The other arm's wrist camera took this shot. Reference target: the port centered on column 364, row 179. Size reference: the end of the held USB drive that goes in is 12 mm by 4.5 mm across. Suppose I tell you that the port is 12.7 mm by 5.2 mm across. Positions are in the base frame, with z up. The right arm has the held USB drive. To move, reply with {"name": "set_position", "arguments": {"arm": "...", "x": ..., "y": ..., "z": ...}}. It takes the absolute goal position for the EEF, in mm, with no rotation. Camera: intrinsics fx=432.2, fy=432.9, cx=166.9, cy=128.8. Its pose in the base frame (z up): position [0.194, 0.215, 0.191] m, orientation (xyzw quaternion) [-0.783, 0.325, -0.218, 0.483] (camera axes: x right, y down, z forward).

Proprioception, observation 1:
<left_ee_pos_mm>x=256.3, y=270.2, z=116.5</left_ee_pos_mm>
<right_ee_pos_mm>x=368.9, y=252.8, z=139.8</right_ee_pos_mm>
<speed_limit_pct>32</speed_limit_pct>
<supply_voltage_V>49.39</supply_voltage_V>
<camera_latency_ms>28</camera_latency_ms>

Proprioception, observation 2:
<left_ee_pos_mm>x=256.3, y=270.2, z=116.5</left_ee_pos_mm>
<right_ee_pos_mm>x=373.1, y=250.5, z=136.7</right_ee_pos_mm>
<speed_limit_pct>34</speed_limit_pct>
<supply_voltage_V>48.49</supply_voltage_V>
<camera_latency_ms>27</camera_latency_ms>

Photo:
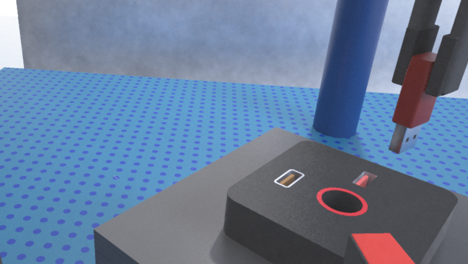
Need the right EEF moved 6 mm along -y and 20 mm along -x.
{"name": "set_position", "arguments": {"arm": "right", "x": 353.1, "y": 244.5, "z": 136.7}}

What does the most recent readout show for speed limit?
34%

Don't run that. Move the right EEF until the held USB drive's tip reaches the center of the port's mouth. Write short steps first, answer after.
Now at x=373.1, y=250.5, z=136.7
Move by x=-15.7, y=6.3, z=-10.5
x: 373.1 - 15.7 = 357.4
y: 250.5 + 6.3 = 256.8
z: 136.7 - 10.5 = 126.2
So: {"name": "set_position", "arguments": {"arm": "right", "x": 357.4, "y": 256.8, "z": 126.2}}
